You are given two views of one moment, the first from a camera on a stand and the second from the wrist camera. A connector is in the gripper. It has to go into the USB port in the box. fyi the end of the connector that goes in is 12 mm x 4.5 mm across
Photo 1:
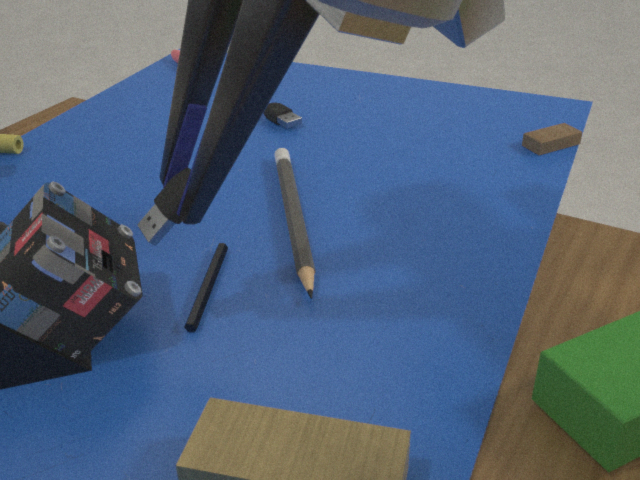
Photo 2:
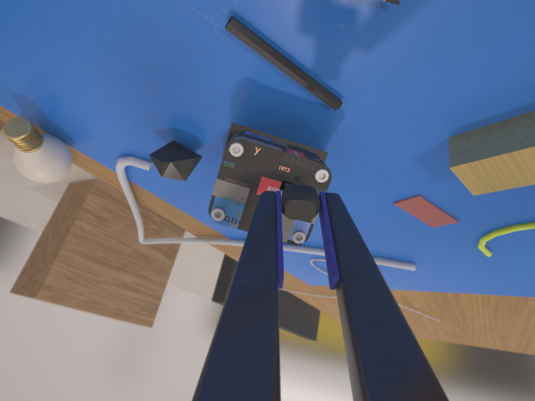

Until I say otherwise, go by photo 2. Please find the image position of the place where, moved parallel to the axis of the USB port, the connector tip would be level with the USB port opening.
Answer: [295, 179]
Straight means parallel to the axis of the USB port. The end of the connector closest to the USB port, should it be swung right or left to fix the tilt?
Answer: It should be swung left.
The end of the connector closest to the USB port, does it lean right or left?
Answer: It leans right.
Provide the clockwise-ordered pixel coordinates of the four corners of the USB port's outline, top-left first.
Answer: [282, 180], [306, 187], [303, 196], [279, 189]
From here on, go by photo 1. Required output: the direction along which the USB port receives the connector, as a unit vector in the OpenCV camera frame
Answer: [-0.69, 0.69, 0.20]
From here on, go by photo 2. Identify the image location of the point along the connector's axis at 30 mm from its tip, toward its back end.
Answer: [300, 209]
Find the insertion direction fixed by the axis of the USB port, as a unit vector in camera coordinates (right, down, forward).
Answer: [-0.01, -0.31, 0.95]
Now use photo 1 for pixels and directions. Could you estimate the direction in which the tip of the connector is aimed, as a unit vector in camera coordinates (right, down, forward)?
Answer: [-0.66, 0.74, 0.12]
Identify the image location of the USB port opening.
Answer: [107, 261]
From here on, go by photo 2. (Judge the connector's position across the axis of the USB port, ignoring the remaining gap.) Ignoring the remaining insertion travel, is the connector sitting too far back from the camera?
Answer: No.
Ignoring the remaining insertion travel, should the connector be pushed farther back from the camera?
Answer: Yes.
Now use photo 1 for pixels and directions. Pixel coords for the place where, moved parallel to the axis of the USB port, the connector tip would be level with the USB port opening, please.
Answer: [117, 266]
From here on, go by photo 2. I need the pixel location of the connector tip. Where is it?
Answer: [299, 189]
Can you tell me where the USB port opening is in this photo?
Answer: [293, 188]
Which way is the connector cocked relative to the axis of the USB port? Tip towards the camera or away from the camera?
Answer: Away
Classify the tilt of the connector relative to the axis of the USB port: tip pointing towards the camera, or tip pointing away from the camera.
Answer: Away
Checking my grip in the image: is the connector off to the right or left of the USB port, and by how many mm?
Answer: Right, 3 mm
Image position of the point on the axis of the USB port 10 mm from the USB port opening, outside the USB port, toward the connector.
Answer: [295, 194]
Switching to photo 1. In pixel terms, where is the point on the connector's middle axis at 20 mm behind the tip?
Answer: [179, 197]
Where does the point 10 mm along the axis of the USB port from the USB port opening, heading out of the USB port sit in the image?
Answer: [123, 243]
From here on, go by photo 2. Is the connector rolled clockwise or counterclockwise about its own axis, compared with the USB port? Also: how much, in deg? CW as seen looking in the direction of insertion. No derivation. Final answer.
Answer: Counterclockwise, 16 degrees
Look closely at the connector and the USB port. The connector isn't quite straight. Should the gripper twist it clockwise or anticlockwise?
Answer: clockwise
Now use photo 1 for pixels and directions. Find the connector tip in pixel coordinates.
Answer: [146, 235]
